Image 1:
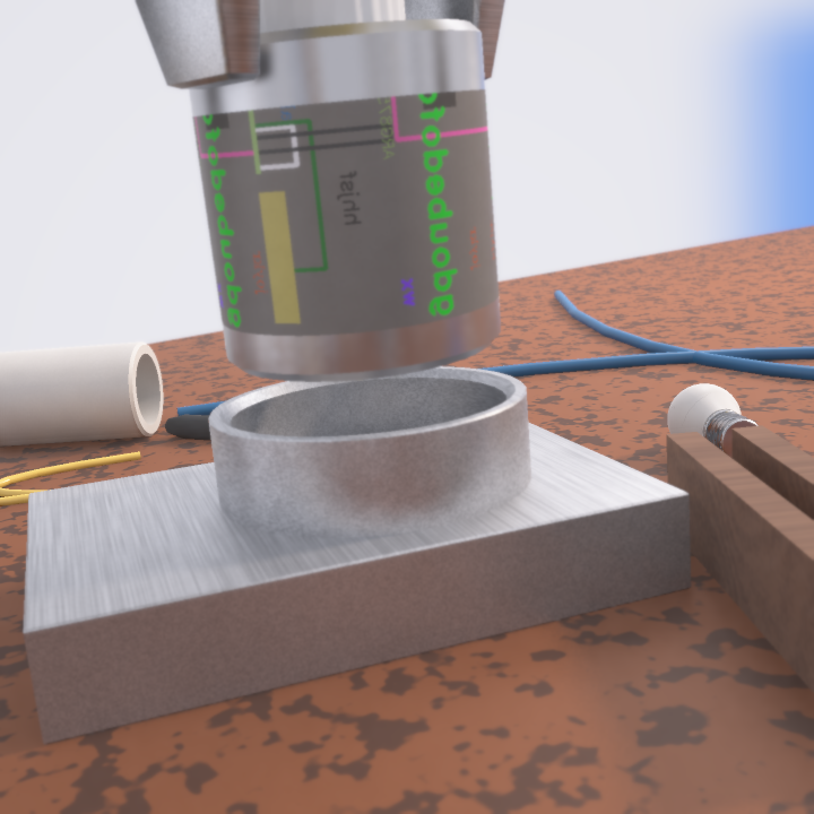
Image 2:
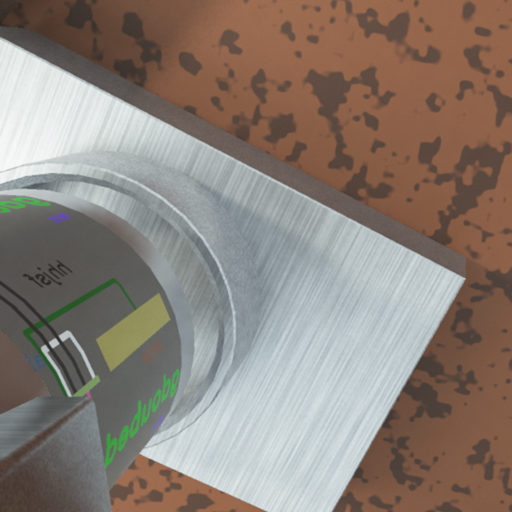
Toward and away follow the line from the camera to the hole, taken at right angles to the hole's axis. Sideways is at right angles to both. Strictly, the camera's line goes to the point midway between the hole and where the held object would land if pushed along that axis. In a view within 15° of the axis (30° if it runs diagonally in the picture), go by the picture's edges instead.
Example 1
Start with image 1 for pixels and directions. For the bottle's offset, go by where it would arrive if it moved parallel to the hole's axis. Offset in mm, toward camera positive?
2.0 mm
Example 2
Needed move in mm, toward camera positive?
-2.0 mm
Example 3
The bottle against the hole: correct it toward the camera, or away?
away
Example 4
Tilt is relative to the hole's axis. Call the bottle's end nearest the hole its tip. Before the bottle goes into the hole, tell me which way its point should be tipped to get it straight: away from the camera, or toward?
Toward
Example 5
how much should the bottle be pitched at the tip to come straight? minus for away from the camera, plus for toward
+3°
